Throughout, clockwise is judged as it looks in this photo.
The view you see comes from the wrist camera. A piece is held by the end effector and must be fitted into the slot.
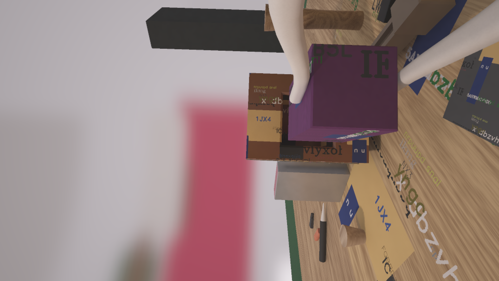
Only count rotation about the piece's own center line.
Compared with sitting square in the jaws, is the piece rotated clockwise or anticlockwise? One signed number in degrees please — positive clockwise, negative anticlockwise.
2.2
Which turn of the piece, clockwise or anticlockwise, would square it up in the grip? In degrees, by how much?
anticlockwise, 2.2°
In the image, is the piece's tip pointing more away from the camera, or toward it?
away
